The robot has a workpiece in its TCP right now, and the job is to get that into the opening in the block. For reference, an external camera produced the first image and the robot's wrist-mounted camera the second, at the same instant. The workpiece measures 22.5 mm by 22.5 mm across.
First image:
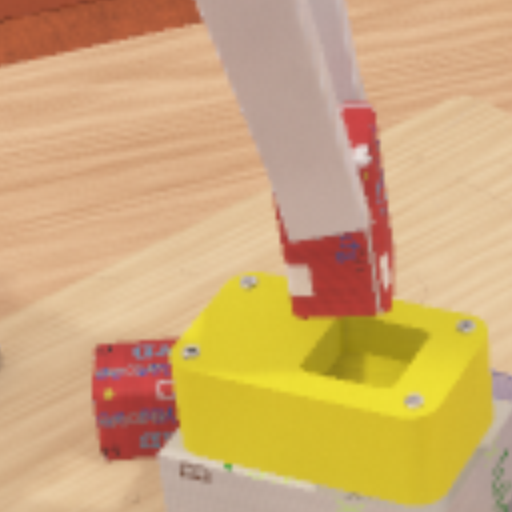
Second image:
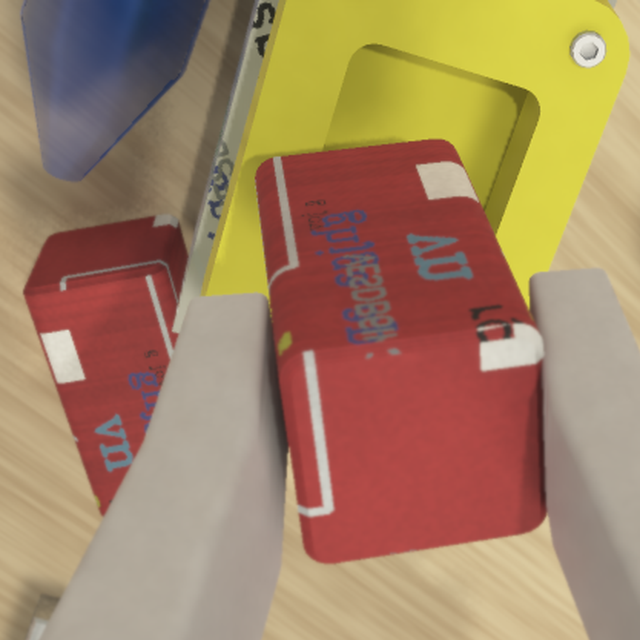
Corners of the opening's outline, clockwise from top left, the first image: [340, 312], [433, 331], [391, 391], [296, 370]
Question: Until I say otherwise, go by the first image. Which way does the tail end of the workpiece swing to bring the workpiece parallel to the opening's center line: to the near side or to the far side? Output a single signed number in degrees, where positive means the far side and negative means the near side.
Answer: 5
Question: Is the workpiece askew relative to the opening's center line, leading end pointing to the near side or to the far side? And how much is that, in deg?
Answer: 5° to the far side
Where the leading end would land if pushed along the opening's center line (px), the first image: [349, 331]
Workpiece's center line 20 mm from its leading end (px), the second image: [386, 321]
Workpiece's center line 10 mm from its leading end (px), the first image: [339, 253]
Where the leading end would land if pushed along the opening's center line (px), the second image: [362, 194]
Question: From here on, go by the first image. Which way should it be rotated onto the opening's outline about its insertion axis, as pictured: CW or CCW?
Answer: CW
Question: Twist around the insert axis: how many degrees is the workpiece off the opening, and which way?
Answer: 22°, counterclockwise
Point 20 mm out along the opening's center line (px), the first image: [358, 278]
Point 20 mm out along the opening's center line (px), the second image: [432, 224]
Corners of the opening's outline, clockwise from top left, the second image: [356, 36], [547, 95], [483, 268], [301, 218]
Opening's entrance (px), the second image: [423, 158]
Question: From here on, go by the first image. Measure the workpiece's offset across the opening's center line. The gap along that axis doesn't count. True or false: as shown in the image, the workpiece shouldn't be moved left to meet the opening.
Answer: True
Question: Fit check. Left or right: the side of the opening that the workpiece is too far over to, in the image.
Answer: Left
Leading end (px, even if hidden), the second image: [364, 237]
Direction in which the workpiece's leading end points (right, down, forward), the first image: [0.10, 0.76, 0.64]
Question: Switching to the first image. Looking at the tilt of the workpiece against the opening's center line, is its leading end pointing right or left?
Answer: Right
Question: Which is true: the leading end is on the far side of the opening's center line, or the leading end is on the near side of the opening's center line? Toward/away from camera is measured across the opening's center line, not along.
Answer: Far side
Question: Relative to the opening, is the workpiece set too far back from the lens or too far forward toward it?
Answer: Too far back from the lens, 8 mm.
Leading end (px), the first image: [344, 286]
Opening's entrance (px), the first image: [365, 350]
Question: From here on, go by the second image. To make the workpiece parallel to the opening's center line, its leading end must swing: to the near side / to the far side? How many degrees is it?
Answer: 2° to the far side
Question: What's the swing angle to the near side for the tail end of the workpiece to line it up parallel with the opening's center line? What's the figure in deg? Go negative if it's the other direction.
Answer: 2
